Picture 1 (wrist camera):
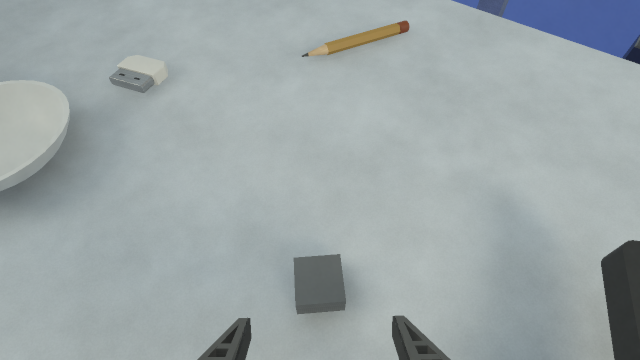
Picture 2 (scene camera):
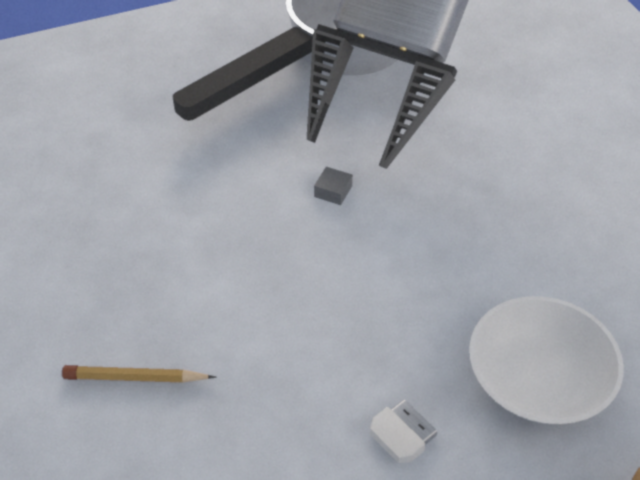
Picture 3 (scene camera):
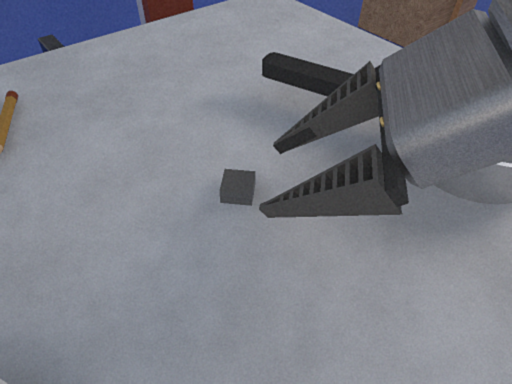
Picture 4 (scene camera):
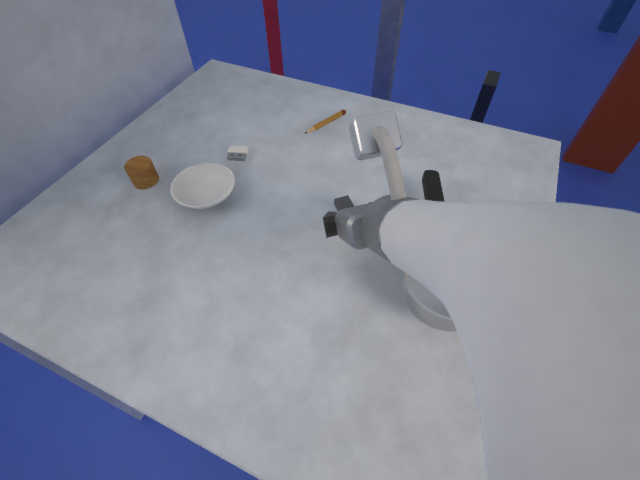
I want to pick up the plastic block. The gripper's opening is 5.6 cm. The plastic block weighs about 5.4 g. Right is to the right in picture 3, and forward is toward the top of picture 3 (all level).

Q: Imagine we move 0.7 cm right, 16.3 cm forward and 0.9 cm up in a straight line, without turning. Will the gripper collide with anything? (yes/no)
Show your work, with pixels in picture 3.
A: Path of the gripper's tip: (270, 177) to (274, 49)
Height above the table: 1.9 cm to 2.9 cm
After 6.4 cm, a finger hits the pan at (314, 77).
Answer: yes
